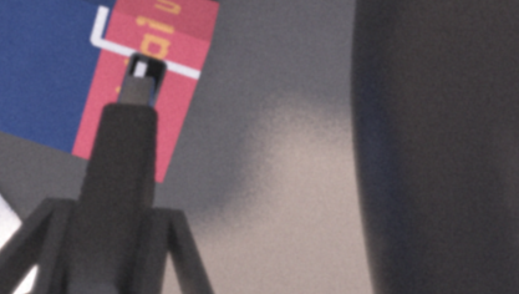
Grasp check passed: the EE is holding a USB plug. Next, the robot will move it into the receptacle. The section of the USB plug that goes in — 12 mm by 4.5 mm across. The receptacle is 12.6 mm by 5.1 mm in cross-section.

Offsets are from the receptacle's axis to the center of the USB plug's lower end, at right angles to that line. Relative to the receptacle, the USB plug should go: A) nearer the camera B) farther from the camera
B
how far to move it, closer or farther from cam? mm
farther, 2.4 mm
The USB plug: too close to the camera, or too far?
Too close
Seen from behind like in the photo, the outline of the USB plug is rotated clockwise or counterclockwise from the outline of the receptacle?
counterclockwise
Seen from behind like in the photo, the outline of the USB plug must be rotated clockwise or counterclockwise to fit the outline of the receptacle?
clockwise
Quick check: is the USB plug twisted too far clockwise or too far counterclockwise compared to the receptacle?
counterclockwise
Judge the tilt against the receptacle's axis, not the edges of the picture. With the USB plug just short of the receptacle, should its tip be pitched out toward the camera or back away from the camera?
Back away from the camera
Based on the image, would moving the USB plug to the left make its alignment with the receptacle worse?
No
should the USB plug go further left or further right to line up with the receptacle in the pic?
further left
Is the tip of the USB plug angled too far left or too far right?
Too far left
